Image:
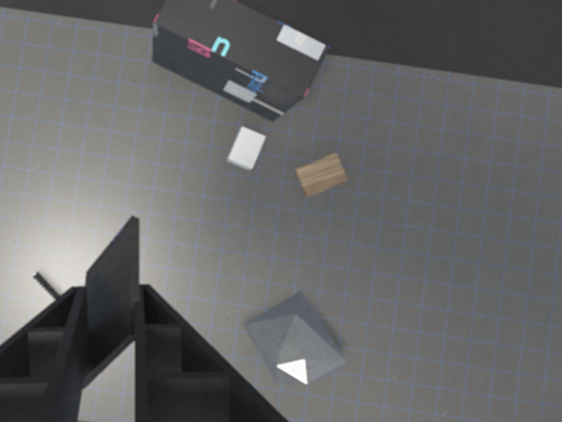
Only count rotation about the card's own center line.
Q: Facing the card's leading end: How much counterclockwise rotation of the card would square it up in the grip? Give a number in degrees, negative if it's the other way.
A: -31
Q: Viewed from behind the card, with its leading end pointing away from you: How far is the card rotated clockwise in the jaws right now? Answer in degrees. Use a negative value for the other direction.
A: 31
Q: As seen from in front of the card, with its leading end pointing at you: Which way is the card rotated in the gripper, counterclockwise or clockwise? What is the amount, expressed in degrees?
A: 31° counterclockwise
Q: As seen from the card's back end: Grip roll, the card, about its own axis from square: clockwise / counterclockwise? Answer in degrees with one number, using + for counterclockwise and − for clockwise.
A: -31
